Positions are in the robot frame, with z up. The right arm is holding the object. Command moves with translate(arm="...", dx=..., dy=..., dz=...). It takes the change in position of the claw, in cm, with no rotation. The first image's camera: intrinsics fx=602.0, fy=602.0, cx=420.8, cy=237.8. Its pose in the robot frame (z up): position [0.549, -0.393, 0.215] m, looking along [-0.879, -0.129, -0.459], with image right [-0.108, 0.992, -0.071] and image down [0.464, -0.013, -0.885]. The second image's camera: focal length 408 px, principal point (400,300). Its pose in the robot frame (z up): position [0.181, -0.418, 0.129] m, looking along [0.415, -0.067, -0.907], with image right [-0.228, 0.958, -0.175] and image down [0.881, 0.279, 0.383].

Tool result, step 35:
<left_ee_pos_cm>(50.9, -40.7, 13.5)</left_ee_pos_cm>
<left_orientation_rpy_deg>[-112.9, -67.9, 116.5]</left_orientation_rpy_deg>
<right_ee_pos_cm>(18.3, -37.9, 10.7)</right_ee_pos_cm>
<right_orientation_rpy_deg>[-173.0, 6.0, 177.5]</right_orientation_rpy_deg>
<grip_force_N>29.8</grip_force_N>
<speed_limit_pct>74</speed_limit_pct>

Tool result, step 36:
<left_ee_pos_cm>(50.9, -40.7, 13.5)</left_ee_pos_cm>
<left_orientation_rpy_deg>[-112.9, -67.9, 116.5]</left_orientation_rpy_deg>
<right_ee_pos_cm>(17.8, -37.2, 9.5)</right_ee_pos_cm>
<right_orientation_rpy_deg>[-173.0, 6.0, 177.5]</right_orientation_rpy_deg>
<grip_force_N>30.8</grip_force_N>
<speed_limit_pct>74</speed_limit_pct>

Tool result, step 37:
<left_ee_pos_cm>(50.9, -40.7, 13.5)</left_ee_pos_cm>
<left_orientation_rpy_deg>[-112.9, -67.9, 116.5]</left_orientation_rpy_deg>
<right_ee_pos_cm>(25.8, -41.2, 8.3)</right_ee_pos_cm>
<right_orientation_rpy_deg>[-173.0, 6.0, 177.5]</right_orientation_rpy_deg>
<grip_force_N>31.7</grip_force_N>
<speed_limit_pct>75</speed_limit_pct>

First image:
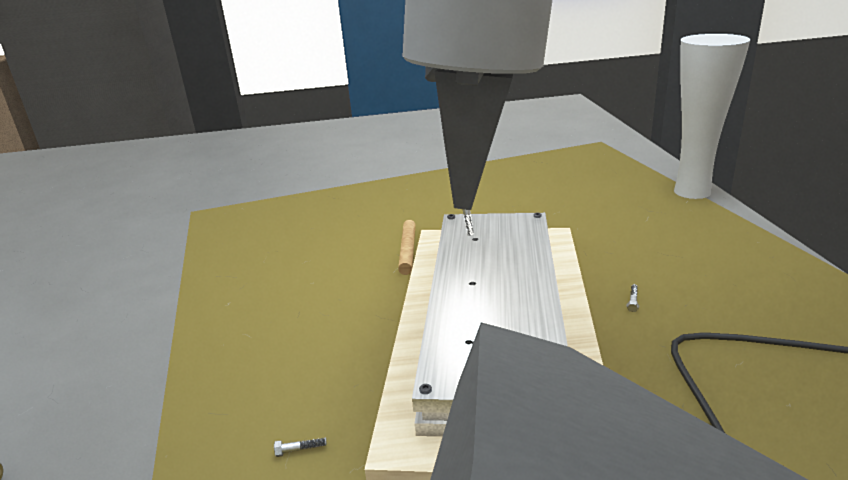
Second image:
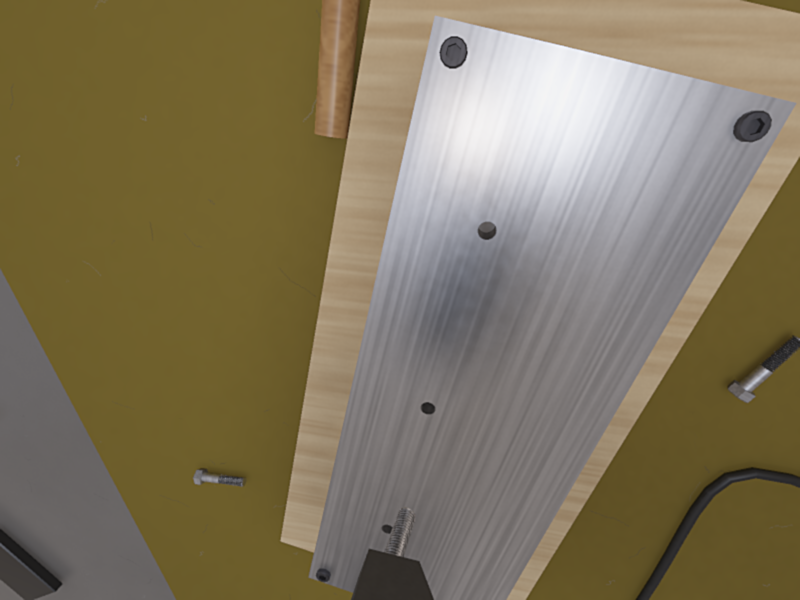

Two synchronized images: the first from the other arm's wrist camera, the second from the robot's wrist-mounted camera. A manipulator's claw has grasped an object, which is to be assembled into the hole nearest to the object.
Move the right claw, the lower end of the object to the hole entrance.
translate(arm="right", dx=-0.3, dy=0.0, dz=-3.3)
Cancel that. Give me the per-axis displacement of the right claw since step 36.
(8.0, -4.0, -1.2)
